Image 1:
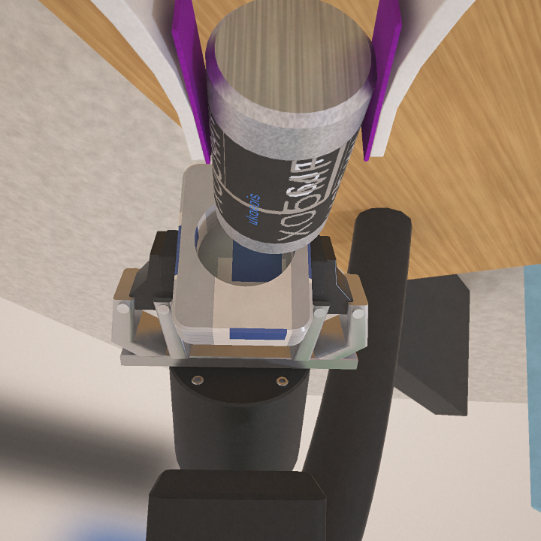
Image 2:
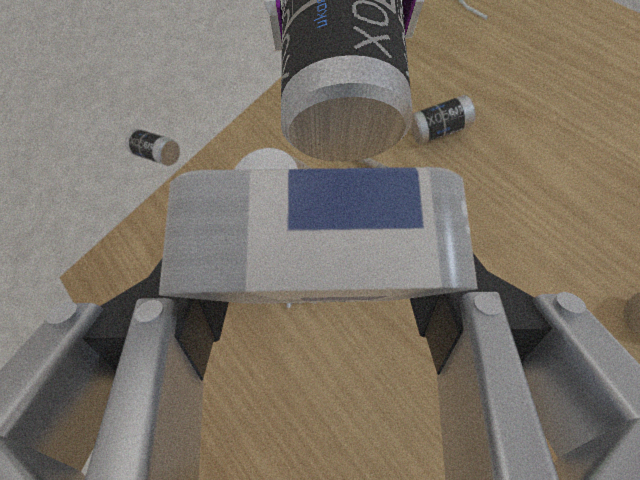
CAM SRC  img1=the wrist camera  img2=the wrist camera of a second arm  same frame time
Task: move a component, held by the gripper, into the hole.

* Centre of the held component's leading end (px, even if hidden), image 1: [271, 205]
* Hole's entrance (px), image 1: [245, 238]
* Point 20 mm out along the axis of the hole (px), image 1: [247, 211]
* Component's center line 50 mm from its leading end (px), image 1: [287, 90]
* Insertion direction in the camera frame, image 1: [-0.06, 0.39, 0.92]
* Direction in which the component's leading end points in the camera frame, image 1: [-0.06, 0.39, 0.92]
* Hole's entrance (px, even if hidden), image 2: [320, 225]
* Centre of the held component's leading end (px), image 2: [346, 135]
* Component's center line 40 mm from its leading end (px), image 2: [341, 16]
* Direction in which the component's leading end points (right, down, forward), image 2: [0.02, 0.97, -0.23]
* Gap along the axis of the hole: 0.0254 m
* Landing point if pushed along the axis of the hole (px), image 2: [349, 224]
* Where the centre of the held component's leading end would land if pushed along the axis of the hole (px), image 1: [266, 240]
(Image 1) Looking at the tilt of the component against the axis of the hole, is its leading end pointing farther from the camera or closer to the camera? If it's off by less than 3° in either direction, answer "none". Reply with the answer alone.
none
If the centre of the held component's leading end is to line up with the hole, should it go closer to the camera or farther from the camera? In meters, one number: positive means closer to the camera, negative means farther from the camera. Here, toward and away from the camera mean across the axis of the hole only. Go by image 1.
0.0000
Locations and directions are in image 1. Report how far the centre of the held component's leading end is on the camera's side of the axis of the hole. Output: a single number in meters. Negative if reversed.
0.0000
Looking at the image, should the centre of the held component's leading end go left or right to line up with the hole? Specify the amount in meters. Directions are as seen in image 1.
Left, 0.0076 m
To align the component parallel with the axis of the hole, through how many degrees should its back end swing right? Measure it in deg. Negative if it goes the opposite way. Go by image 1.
0.0
